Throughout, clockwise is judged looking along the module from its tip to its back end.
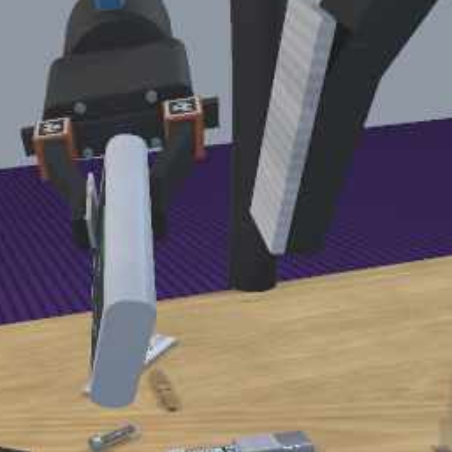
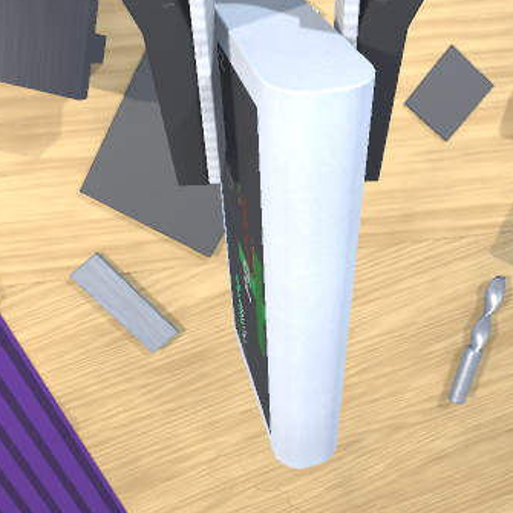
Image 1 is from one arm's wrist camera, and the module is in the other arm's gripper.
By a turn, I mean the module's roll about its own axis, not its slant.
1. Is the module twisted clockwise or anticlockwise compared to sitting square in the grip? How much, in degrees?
16° clockwise
